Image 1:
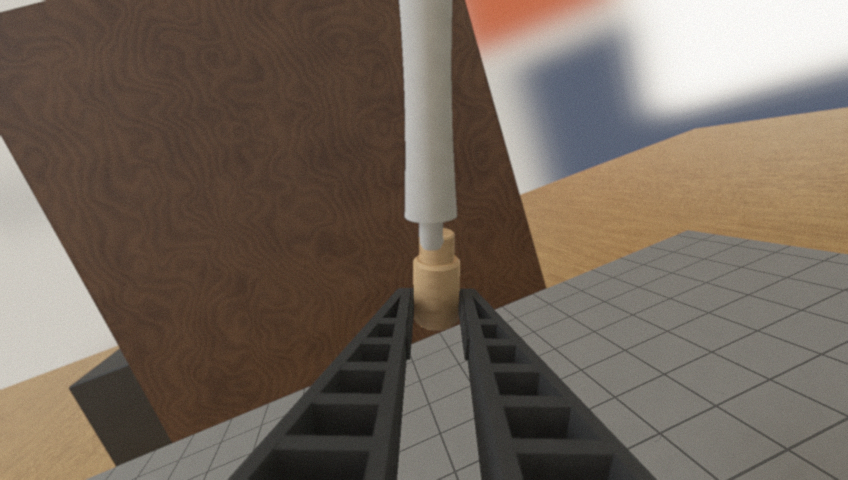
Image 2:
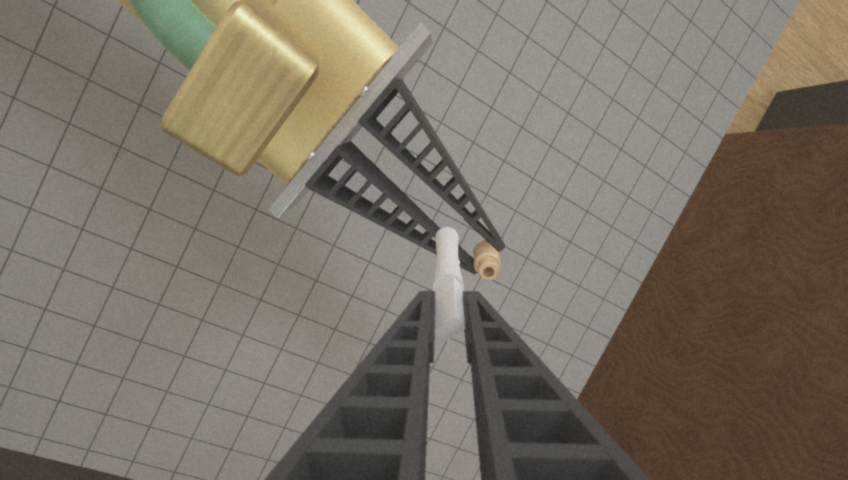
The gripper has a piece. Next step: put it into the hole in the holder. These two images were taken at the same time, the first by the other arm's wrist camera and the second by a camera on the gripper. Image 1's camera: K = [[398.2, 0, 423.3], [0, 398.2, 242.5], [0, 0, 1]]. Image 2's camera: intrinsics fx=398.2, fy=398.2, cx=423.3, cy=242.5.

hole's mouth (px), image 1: (437, 232)
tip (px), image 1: (431, 247)
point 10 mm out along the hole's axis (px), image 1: (437, 191)
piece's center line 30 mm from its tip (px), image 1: (427, 57)
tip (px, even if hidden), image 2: (446, 233)
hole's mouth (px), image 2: (488, 271)
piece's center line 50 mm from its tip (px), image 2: (448, 290)
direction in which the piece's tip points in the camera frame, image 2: [0.04, -0.33, 0.94]
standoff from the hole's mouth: 6 mm
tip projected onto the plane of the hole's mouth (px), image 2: (447, 228)
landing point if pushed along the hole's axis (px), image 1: (431, 280)
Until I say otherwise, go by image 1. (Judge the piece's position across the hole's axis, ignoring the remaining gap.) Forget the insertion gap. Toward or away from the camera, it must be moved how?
Away from the camera
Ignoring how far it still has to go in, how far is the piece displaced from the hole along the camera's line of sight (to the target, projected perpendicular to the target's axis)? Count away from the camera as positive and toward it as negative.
-26 mm
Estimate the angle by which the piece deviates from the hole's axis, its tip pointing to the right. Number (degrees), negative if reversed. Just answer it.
1.6
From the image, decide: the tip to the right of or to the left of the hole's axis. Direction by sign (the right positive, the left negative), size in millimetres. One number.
-1
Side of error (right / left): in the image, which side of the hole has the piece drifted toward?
Left
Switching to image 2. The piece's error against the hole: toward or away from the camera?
Toward
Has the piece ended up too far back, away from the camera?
No
